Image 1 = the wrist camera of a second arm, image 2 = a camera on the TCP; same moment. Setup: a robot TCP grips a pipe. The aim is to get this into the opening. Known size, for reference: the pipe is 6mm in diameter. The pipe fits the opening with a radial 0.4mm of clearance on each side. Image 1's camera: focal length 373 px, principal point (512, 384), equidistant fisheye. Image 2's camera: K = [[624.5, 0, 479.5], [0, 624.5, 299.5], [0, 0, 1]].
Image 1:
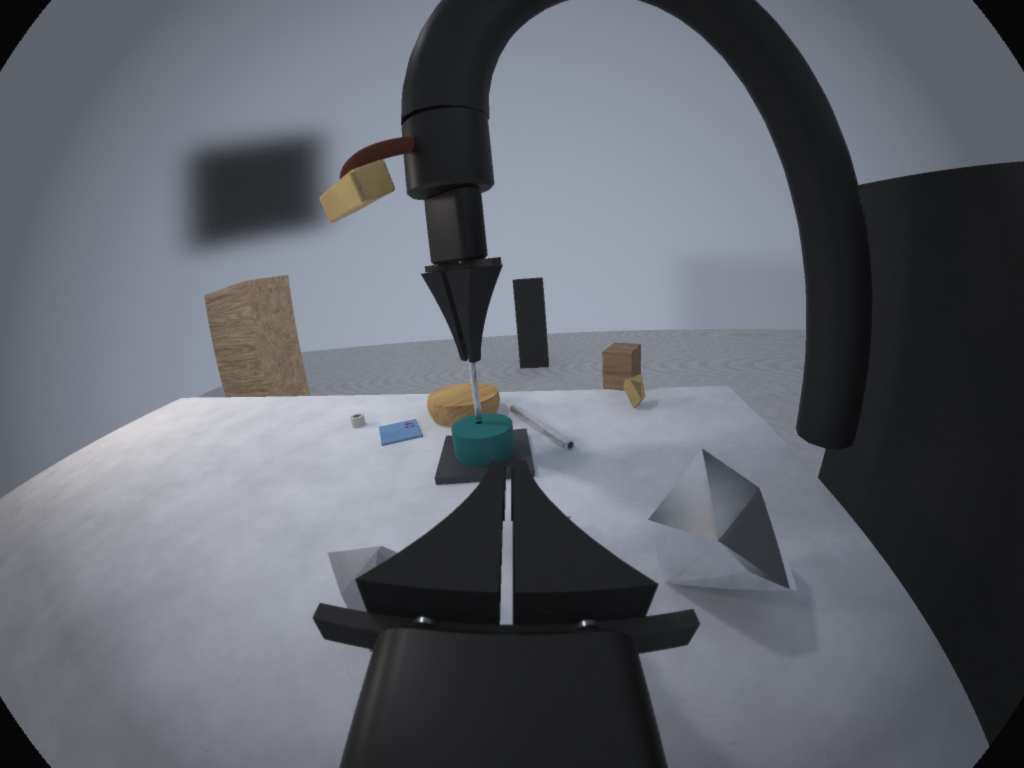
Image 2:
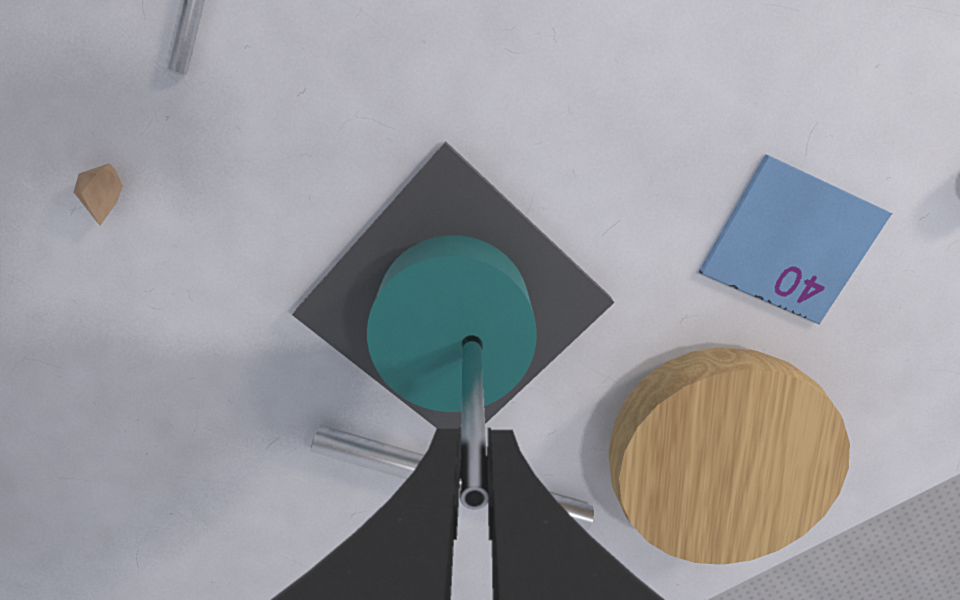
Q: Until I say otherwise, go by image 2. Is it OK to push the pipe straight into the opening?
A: Yes. It's lined up and straight, so push it straight in.
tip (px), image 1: (478, 418)
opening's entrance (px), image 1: (479, 422)
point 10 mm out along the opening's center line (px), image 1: (478, 412)
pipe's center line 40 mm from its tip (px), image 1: (473, 376)
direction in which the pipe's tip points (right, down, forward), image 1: [0.09, 0.95, 0.30]
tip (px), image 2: (471, 350)
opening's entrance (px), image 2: (471, 345)
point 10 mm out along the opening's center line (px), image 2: (471, 358)
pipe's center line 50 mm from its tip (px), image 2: (473, 435)
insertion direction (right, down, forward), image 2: [-0.02, -0.34, 0.94]
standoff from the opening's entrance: 4 mm
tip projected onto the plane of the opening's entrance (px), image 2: (471, 345)
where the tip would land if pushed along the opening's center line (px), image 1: (479, 422)
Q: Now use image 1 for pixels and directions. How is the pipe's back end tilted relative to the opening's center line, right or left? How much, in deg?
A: 0 degrees
